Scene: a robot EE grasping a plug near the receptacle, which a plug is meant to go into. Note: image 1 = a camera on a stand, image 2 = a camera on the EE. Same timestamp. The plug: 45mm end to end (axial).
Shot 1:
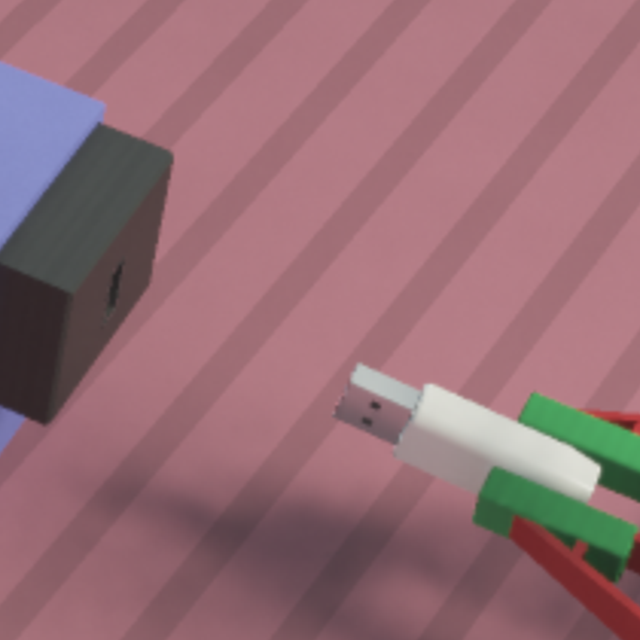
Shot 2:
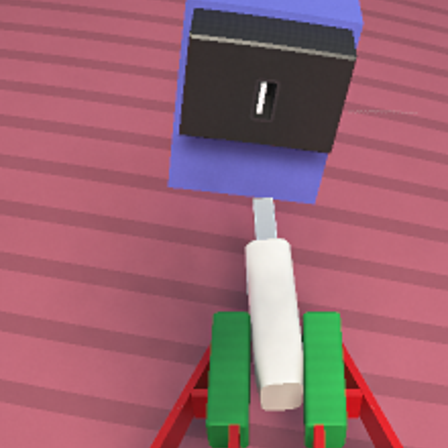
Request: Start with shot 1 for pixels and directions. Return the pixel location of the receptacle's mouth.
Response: (113, 292)

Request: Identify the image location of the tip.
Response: (344, 390)

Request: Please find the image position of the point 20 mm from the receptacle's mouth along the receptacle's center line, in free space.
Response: (215, 335)

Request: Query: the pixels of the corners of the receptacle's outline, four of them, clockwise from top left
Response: (123, 259), (114, 308), (103, 324), (112, 274)

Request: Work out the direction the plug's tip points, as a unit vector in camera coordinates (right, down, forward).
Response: [-0.90, -0.41, 0.15]

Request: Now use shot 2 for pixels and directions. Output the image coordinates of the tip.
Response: (262, 213)

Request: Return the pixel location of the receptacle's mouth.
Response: (264, 100)

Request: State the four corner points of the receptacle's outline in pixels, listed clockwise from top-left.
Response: (259, 80), (277, 83), (270, 120), (252, 117)

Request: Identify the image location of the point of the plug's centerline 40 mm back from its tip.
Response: (279, 375)

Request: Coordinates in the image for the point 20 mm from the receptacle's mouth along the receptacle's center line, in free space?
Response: (263, 146)

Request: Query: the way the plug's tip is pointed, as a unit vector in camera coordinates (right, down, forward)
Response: [-0.09, -0.87, 0.49]

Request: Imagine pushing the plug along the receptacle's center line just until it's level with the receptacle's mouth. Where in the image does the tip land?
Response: (265, 101)

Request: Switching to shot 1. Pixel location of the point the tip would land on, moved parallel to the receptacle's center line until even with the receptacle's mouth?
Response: (113, 292)

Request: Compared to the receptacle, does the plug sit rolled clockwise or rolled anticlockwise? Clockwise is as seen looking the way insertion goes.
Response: anticlockwise

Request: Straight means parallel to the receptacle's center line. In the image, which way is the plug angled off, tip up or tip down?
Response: Tip up

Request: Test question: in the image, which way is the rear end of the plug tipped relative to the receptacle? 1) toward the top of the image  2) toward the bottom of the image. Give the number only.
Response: 2

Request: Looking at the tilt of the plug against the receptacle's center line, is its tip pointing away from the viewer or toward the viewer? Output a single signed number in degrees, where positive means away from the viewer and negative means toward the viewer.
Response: -11.1

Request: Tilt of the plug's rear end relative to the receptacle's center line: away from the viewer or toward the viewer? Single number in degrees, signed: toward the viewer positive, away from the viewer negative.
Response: -11.1

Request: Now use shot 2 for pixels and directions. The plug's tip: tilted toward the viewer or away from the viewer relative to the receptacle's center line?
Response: toward
